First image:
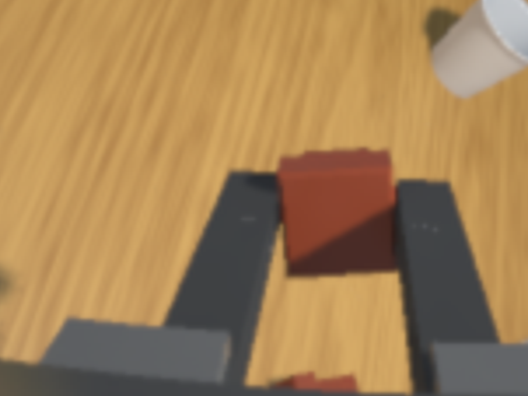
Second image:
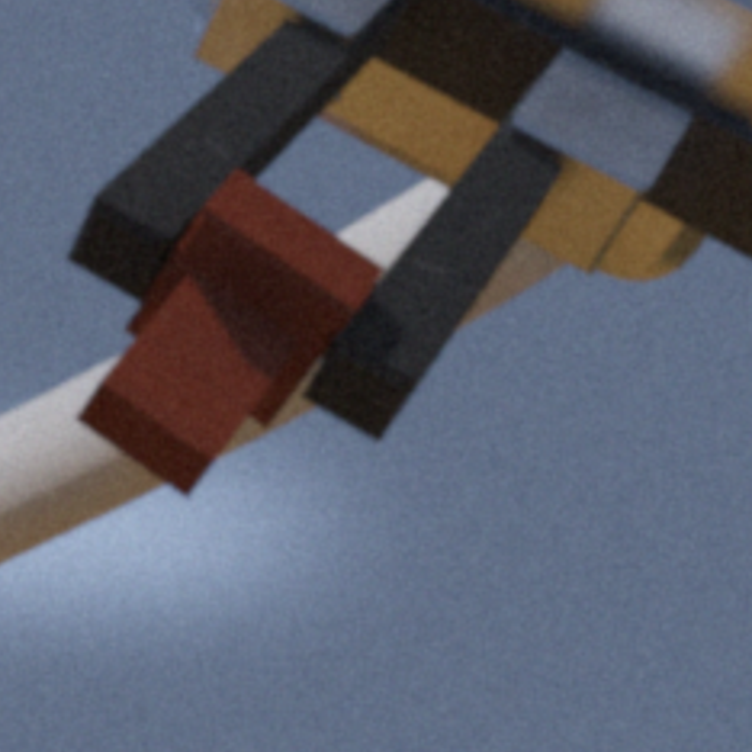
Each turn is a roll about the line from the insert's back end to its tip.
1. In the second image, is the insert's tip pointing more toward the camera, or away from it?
toward
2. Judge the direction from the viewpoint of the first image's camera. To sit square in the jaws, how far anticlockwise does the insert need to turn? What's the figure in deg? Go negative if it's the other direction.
-6
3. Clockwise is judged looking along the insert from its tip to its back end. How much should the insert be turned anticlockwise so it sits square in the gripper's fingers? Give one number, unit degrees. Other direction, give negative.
6
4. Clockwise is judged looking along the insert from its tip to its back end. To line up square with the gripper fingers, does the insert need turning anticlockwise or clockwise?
anticlockwise
